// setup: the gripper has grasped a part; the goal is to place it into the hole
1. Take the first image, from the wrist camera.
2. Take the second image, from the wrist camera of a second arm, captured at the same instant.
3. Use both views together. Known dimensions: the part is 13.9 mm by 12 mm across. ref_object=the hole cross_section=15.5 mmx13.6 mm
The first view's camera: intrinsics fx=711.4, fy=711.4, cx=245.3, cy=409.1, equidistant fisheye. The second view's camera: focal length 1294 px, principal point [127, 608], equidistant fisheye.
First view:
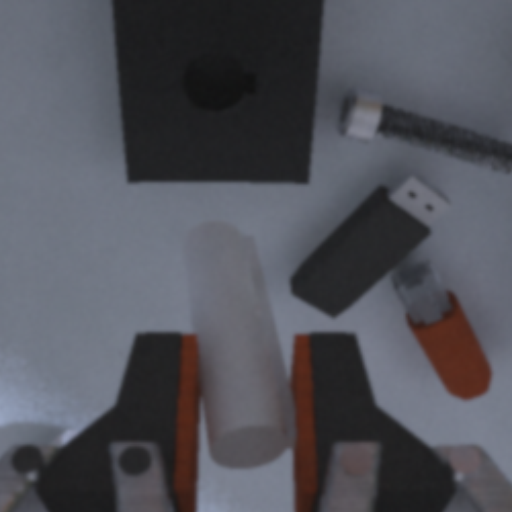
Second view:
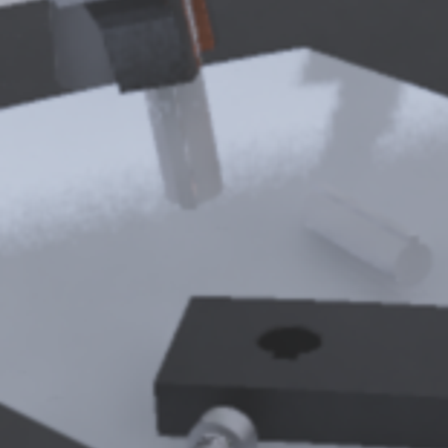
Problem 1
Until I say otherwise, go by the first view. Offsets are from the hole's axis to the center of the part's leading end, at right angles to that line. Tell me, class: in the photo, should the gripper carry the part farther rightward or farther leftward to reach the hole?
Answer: It should carry it farther leftward.
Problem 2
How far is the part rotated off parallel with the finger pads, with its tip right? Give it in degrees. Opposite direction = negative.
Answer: -9
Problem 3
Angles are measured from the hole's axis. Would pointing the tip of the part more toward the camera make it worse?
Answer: Yes
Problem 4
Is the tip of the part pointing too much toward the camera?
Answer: Yes
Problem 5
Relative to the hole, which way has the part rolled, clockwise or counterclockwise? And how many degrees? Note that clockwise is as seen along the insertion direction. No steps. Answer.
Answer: counterclockwise, 1 degree
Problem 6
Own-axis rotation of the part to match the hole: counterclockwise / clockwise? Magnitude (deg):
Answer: clockwise, 1 degree
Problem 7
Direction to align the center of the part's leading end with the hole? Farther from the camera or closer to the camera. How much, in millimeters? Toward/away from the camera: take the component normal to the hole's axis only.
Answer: closer, 18 mm
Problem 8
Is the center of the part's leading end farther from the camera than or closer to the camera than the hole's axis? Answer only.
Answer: farther
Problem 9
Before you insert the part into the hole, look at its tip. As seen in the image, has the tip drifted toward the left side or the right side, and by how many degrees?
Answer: The left side, 9 degrees
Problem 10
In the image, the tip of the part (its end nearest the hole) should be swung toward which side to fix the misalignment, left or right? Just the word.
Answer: right
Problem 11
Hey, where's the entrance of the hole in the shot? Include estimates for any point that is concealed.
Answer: [215, 84]
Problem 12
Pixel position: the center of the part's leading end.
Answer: [212, 245]
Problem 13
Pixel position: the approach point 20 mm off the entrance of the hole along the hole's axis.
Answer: [211, 126]
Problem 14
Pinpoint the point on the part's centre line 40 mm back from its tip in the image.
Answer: [243, 417]
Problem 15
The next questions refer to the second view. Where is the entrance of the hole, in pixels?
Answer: [289, 339]
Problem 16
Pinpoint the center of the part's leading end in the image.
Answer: [194, 190]
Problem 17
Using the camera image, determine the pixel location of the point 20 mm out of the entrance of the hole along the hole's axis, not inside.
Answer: [287, 253]
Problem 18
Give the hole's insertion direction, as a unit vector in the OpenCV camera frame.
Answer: [0.09, 0.78, 0.62]
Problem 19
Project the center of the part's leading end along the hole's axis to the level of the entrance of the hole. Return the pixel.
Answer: [204, 337]
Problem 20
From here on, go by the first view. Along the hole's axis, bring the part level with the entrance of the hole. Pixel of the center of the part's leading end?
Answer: [217, 157]
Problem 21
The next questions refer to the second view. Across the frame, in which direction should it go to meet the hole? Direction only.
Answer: right
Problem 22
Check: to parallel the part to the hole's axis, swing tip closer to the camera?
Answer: yes
